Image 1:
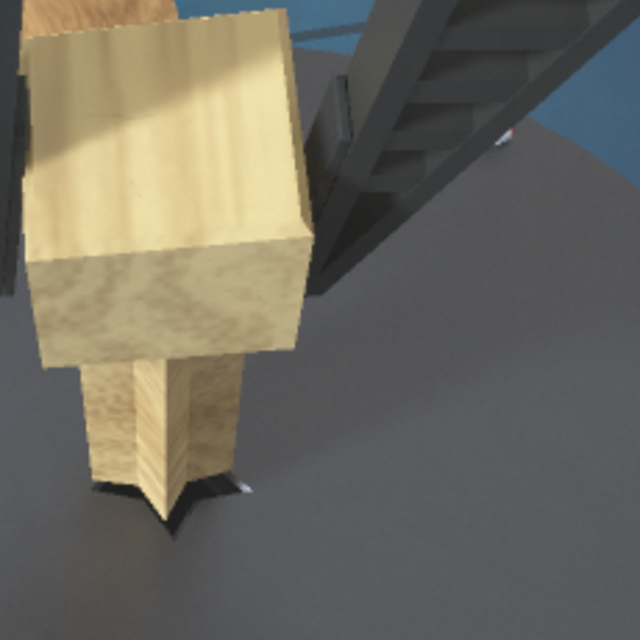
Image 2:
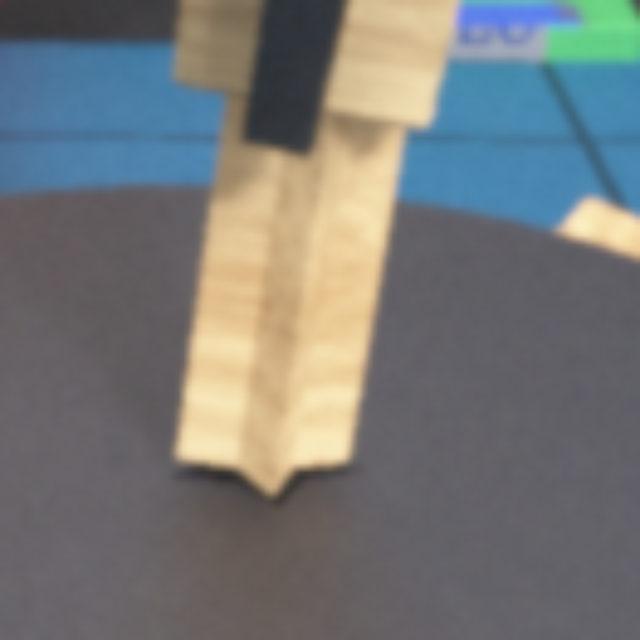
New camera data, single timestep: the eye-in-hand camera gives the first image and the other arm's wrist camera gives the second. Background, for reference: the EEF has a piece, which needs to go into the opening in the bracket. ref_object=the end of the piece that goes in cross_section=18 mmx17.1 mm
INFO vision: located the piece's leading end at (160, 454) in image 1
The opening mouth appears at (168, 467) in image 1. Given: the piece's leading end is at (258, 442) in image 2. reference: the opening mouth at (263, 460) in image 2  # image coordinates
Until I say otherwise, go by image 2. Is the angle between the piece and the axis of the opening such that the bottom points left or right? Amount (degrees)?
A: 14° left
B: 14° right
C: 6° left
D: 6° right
C
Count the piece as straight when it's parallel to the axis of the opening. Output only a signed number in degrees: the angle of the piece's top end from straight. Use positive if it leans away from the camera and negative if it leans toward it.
-9
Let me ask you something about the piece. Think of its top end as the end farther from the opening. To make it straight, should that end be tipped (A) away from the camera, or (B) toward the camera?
A
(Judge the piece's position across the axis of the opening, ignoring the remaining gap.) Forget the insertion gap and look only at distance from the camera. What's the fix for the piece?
Move it away from the camera.
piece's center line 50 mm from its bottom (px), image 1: (159, 231)
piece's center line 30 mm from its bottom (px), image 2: (296, 197)
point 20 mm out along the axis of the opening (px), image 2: (269, 286)
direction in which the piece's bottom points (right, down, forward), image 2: [-0.10, 0.84, 0.54]
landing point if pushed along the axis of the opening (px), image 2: (257, 465)
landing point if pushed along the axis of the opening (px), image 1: (157, 465)
